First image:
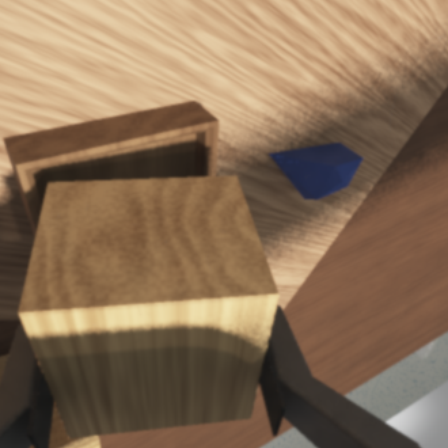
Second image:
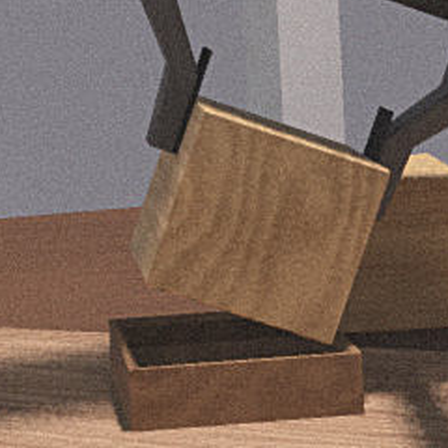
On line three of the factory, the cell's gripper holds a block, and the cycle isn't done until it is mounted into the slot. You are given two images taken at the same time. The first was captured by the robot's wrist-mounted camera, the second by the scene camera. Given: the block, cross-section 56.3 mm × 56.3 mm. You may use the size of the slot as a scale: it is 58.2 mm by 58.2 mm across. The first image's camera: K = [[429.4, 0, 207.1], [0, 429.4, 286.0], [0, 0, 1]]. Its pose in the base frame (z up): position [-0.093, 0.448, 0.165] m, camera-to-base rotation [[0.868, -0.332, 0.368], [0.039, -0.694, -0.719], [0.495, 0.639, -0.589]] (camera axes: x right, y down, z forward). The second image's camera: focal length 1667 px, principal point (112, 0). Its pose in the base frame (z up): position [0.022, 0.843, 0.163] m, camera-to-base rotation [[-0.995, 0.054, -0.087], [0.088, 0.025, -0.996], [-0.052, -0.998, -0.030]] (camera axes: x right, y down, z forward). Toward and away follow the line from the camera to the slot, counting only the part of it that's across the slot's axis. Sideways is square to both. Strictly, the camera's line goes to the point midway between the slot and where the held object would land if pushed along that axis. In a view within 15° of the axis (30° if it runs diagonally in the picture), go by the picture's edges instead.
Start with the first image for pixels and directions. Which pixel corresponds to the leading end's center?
(149, 249)
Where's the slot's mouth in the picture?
(135, 226)
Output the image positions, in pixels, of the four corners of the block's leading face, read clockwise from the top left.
(48, 181), (236, 174), (224, 299), (80, 310)
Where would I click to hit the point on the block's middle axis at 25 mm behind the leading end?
(153, 302)
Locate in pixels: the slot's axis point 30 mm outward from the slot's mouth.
(172, 278)
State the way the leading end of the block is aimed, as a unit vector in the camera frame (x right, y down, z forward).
[-0.14, -0.70, 0.70]
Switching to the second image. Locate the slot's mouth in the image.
(227, 335)
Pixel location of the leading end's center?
(224, 293)
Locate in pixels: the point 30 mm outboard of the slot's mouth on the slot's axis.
(222, 235)
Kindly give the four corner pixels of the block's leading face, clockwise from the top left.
(128, 246), (294, 300), (331, 345), (145, 285)
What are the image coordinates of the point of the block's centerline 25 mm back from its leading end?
(251, 215)
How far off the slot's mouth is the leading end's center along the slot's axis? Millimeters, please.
12.2 mm
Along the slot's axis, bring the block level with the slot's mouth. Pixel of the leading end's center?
(226, 333)
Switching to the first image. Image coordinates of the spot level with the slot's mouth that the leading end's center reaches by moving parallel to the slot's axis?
(136, 230)
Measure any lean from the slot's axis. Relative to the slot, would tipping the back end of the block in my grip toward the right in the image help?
Yes
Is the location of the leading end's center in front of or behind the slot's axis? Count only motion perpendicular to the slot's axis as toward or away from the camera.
behind
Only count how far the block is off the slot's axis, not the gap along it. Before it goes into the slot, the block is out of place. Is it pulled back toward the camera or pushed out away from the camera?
Pushed out
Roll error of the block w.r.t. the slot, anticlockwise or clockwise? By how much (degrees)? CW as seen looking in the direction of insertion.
1° clockwise
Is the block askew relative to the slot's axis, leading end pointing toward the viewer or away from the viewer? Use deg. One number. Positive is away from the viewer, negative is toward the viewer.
10
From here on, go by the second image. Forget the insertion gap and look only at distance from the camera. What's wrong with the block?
Too far from the camera.
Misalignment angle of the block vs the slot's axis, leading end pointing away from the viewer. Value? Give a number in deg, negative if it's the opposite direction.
-2
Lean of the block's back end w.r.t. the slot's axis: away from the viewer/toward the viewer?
away
